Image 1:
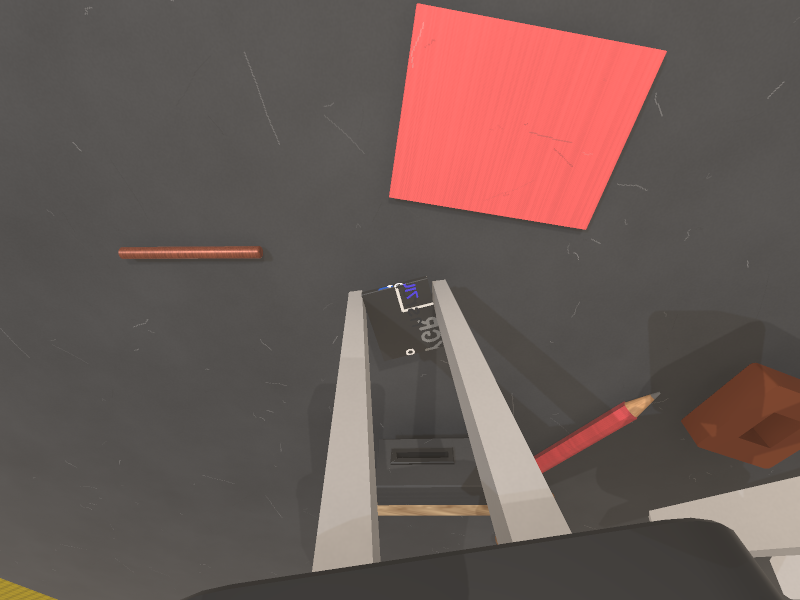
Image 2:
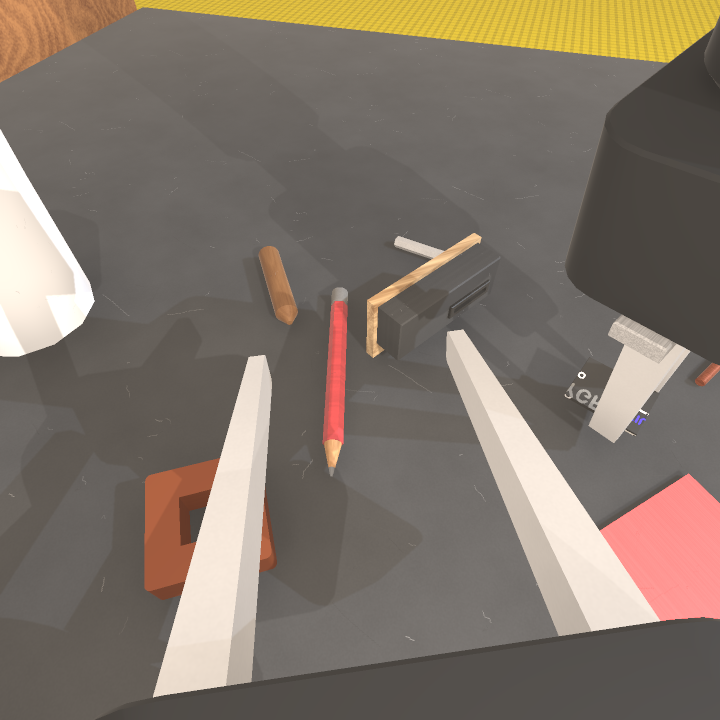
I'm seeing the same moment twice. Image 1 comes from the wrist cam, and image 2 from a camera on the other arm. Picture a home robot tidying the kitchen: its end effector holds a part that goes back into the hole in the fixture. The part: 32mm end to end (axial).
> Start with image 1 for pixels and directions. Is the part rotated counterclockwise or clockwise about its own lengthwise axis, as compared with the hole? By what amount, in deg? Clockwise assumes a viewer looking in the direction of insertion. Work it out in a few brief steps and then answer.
Across its leading end, its midline runs from (384, 359) to (442, 345)
Matched to the hole, that would run from (384, 357) to (443, 348)
So it's rolled about 8° counterclockwise
So: Counterclockwise, 8°

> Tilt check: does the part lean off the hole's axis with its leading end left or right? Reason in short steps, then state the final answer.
Leading end at (413, 352)
30 mm back along its center line: (395, 289)
If it were straight, that would be at (408, 288)
The difference has a component of 12.9 px left
At about 2.83 px/mm, that's 12.9 / 2.83 = 4.6 mm
Its back end leans asin(4.6 / 30) = 9° that way, so its leading end points right
So: Right

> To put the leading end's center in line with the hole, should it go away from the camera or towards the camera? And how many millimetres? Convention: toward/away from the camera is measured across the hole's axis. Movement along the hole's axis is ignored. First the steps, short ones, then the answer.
Image 1: leading end at (413, 352), hole at (422, 454)
Image 2: leading end at (576, 376), hole at (470, 299)
Let g be the gap along the axis, d the offset away from image 1's camera, and s the offset to the right in image 1
s ≈ -0.1 mm
In image 1 it looks 37.7 mm out along the axis: 0.57 g + 0.82 d = 37.7
In image 2 it looks 59.1 mm out along the axis: 0.93 g + 0.29 d - 0.23 s = 59.1
Solving: g = 62.8 mm, d = 2.3 mm
So: Towards, 2.3 mm
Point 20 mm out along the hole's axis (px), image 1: (419, 427)
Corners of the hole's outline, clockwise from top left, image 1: (396, 452), (448, 451), (448, 457), (395, 458)
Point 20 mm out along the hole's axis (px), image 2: (501, 321)
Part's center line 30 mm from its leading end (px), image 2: (643, 412)
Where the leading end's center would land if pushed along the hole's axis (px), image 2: (469, 302)
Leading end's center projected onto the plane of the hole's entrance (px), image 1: (421, 450)

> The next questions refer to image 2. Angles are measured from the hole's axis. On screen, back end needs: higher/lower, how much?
Lower, 6°

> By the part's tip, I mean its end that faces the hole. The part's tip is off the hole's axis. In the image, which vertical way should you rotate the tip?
Up
